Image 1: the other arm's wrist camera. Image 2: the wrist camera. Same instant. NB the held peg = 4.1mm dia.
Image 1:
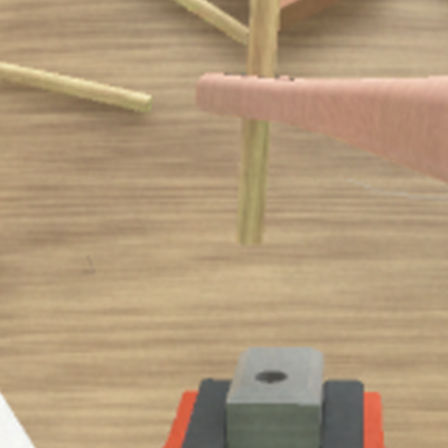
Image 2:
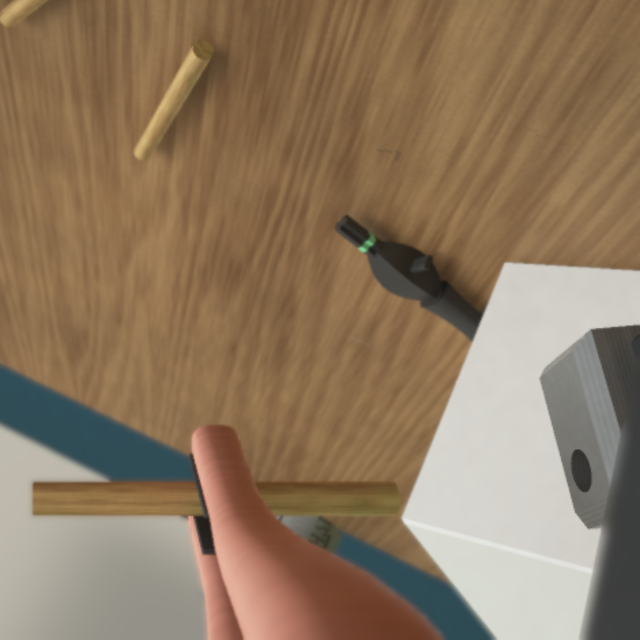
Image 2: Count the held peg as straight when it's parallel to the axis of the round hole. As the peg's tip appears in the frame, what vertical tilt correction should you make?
Tip tilted up

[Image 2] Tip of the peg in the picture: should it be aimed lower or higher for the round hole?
higher

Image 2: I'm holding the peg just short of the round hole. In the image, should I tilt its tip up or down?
Up

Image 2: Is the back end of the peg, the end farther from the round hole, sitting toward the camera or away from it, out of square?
Toward the camera

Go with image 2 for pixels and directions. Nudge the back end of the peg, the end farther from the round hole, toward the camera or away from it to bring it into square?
Away from it

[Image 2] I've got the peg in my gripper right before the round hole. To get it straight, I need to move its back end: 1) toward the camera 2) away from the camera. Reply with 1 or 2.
2

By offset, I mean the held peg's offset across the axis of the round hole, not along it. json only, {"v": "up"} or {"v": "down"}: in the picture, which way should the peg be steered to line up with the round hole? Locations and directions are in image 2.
{"v": "up"}

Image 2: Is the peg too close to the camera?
No.

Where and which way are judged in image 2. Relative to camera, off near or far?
Far

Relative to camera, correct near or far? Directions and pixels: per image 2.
Near
